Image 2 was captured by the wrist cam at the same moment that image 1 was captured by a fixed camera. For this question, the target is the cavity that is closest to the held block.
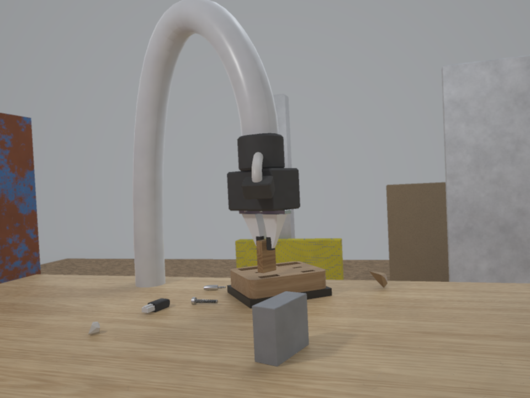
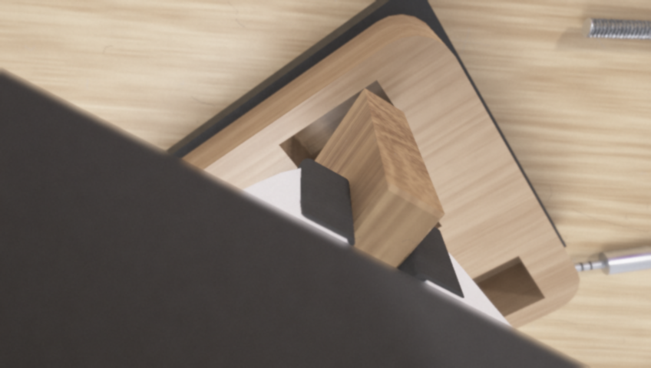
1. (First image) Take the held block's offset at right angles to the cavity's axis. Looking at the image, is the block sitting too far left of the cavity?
Yes
